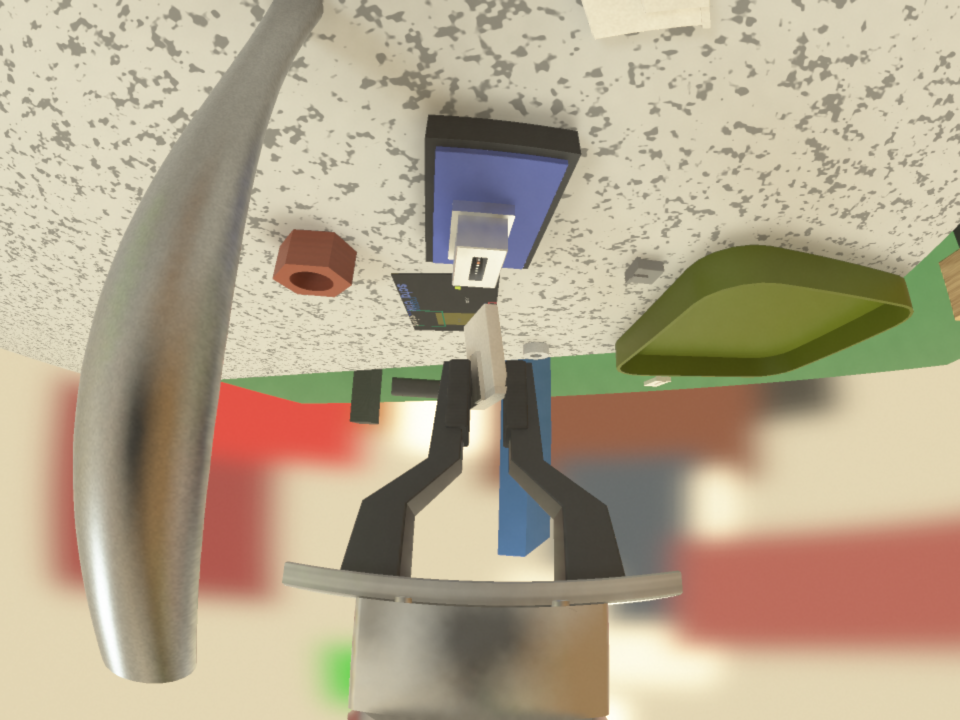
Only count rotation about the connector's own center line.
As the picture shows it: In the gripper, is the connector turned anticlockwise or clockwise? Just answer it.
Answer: clockwise

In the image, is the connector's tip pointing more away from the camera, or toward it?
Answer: away

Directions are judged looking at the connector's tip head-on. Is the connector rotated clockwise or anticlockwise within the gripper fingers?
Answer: anticlockwise

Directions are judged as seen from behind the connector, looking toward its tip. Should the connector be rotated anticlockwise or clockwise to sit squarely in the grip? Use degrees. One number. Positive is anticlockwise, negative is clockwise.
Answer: 24

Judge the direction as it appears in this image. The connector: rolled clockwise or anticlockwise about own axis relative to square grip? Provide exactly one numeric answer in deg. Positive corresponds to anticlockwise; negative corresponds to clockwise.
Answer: -24
